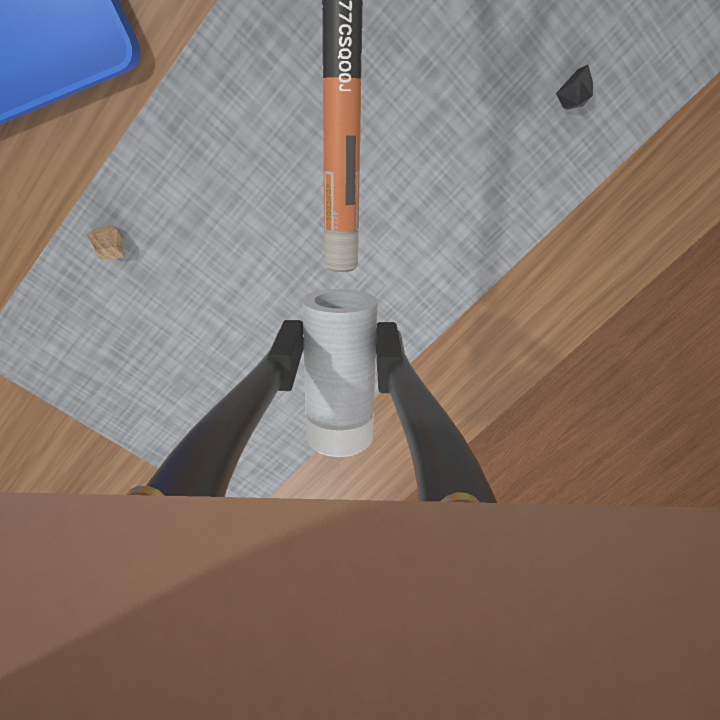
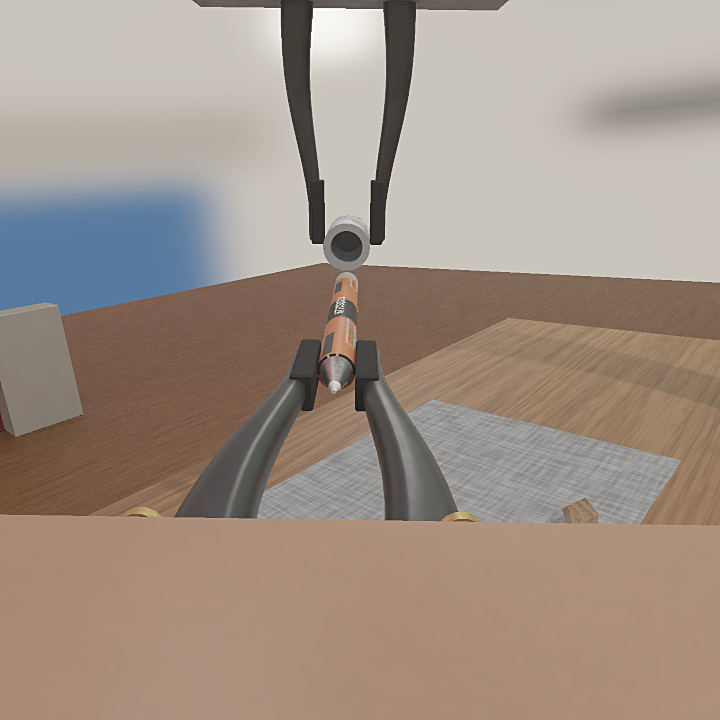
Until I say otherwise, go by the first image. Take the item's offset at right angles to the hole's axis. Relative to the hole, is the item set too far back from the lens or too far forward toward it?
Too far back from the lens, 15 mm.
